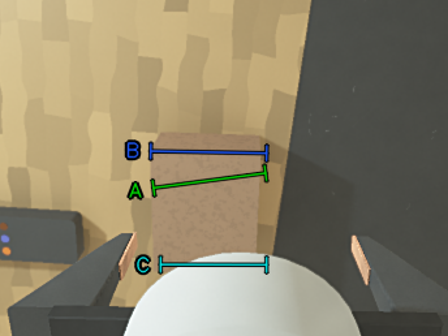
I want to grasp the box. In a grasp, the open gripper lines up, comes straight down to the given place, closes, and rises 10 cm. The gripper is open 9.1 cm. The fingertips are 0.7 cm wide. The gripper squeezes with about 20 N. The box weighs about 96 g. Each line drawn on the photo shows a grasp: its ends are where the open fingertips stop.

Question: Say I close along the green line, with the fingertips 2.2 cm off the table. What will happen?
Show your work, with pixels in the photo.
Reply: Open fingertips: (153, 187) and (265, 173)
Way in: clear.
The fingers overlap it by 2.4 cm from their tips.
Width at the pads: 8.2 cm
Once gripped, the pads press on it about 10° from head-on.
Weight: about 96 g
Center of mass: (207, 202), 1.8 cm horizontally from the middle of where it's gripped
The pads can hold that.
Answer: It's held firmly, and lifts cleanly.
